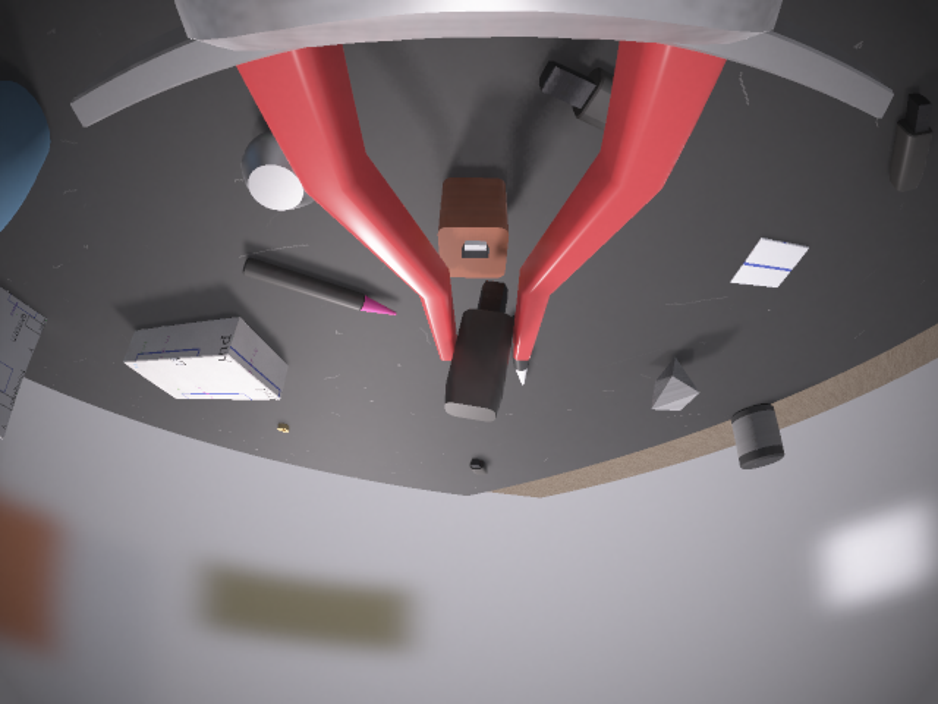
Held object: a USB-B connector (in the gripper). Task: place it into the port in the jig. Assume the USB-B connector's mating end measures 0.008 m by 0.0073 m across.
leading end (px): (495, 288)
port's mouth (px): (475, 249)
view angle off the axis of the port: 47°
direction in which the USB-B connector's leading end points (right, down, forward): [0.19, -0.85, 0.49]
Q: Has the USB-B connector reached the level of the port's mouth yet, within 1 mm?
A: no
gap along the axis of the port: 7.5 mm
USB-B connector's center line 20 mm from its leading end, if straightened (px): (496, 345)
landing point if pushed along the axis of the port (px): (494, 269)
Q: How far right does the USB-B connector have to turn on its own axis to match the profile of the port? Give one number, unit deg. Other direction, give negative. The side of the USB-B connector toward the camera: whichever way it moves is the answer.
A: 2
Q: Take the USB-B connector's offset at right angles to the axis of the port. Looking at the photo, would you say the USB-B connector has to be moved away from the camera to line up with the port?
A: No
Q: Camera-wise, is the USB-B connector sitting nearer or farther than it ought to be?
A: farther
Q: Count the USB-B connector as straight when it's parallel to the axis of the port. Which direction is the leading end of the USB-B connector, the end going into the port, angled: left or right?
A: right
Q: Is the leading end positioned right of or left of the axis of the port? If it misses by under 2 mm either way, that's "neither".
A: right
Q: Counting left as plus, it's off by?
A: -5.8 mm
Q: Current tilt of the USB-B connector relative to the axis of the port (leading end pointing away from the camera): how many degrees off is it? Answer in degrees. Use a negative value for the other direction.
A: 1
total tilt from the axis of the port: 10°
